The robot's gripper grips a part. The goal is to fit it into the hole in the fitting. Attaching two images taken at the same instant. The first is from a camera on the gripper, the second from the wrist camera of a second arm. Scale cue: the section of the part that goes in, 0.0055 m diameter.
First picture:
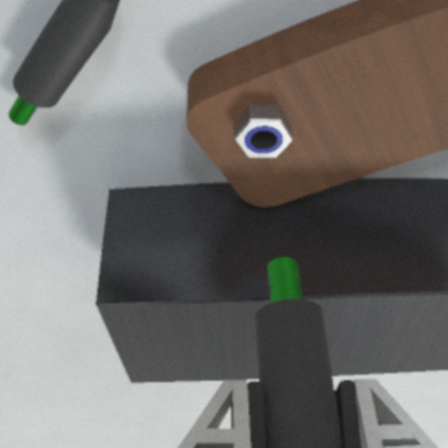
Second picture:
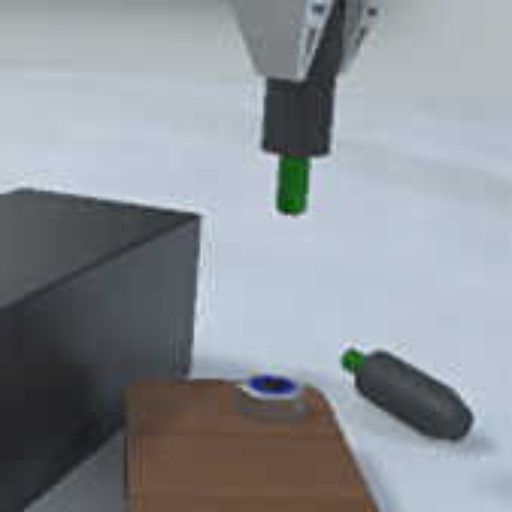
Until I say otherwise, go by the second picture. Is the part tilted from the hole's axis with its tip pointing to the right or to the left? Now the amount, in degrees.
2° right
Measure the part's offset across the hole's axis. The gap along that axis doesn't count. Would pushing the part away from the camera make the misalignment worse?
No
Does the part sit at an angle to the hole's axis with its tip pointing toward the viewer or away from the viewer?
Away
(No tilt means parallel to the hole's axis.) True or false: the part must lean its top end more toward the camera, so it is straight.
False
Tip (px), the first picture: (282, 262)
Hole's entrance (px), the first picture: (263, 140)
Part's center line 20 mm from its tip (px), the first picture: (294, 365)
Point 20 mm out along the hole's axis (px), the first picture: (270, 211)
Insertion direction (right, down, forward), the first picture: [0.00, -0.87, 0.50]
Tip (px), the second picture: (290, 213)
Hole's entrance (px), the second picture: (272, 384)
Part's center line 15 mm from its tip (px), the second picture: (297, 127)
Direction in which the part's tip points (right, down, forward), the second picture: [-0.09, 0.93, 0.36]
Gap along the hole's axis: 32 mm
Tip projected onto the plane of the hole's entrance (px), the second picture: (273, 387)
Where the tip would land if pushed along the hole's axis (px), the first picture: (269, 137)
